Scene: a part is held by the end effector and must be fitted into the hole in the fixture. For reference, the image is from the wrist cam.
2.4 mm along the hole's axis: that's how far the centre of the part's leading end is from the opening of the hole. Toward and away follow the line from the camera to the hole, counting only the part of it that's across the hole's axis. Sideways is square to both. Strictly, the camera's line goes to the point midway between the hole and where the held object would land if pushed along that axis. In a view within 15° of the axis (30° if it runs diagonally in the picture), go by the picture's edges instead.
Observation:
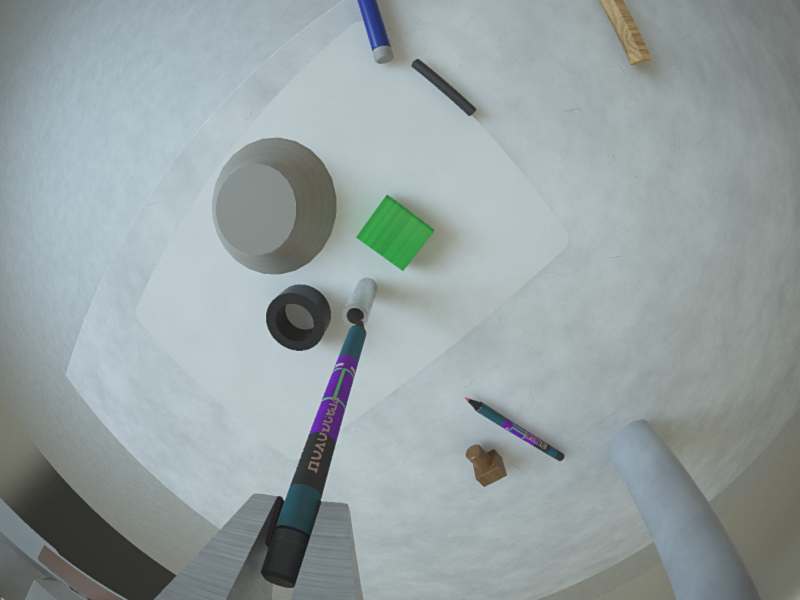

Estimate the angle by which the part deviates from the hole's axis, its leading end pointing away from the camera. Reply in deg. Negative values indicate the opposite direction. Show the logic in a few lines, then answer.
Leading end at [362, 319]
50 mm back along its center line: [345, 368]
If it were straight, that would be at [346, 364]
The difference has a component of 4.0 px farther from the camera
At about 1.93 px/mm, that's 4.0 / 1.93 = 2.1 mm
Its back end leans asin(2.1 / 50) = 2° that way, so its leading end points closer to the camera
=> -2
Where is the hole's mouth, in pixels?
[355, 316]
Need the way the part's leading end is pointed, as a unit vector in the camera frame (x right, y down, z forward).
[0.04, -0.37, 0.93]
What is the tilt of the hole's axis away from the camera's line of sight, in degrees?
24°
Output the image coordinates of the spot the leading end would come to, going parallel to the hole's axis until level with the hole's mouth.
[362, 318]
